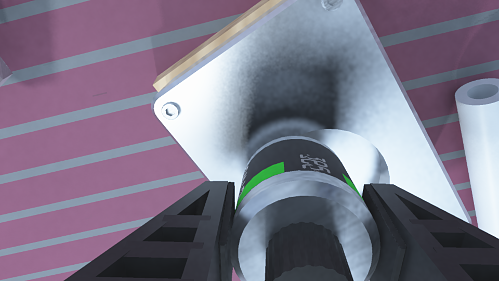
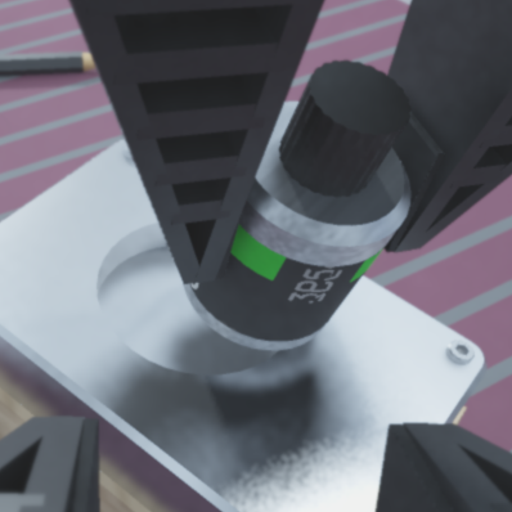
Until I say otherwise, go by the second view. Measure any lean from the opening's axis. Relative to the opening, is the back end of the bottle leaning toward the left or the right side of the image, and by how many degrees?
Toward the right side, 6 degrees

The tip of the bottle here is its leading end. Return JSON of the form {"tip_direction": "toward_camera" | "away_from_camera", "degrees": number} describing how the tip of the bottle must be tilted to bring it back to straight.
{"tip_direction": "toward_camera", "degrees": 5}

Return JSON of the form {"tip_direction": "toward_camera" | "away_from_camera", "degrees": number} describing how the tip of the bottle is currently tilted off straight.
{"tip_direction": "away_from_camera", "degrees": 5}

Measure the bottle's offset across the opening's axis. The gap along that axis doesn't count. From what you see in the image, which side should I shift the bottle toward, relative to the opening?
The left

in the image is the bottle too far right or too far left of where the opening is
too far right

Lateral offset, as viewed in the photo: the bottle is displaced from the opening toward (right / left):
Right
